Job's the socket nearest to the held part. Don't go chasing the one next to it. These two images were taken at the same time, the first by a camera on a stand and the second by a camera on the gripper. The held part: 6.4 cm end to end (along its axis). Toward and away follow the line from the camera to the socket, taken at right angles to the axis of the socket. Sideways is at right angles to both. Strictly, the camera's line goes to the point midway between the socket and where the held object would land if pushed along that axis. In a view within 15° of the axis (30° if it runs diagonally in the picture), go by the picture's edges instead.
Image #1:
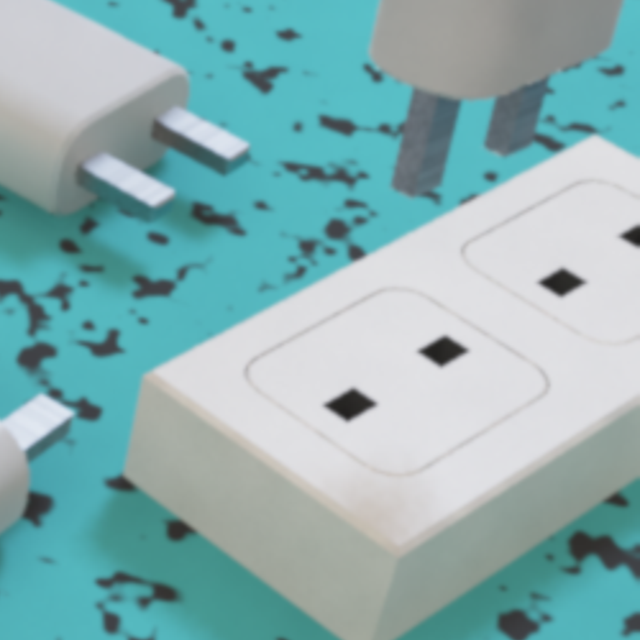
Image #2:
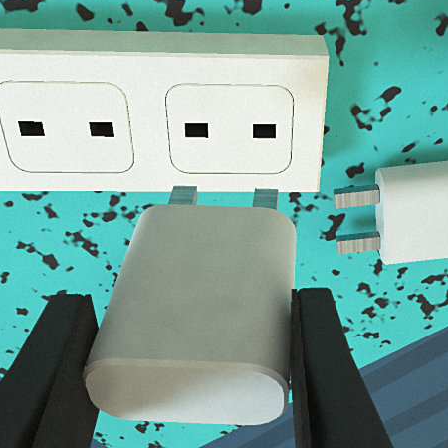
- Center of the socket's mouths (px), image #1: [397, 377]
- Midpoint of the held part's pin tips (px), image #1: [461, 169]
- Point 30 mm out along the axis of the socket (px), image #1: [446, 213]
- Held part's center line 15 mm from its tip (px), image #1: [486, 69]
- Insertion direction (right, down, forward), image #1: [-0.06, 0.72, 0.69]
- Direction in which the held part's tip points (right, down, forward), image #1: [-0.06, 0.81, 0.59]
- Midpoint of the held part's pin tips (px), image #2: [226, 192]
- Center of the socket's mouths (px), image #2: [230, 131]
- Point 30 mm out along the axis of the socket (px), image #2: [227, 178]
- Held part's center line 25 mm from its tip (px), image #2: [213, 255]
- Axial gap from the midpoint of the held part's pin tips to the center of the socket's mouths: 37.6 mm
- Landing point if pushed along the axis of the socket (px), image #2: [230, 130]
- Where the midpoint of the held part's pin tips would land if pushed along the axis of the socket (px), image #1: [399, 378]

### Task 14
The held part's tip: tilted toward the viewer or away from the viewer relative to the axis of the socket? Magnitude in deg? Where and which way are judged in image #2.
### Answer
6 degrees toward

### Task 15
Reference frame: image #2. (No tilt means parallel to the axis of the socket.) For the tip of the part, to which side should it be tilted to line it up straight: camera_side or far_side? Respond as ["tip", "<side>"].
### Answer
["tip", "far_side"]

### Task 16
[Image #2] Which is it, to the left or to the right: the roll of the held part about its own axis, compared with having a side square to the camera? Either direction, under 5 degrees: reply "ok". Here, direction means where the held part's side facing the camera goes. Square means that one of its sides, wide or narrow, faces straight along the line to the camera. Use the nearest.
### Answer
Left

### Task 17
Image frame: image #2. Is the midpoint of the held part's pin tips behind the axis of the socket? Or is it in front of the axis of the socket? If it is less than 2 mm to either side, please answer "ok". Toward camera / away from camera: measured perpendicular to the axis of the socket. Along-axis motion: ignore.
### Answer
ok

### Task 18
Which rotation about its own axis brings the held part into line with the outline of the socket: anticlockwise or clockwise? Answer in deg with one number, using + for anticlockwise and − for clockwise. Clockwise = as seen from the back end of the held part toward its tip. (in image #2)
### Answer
-1
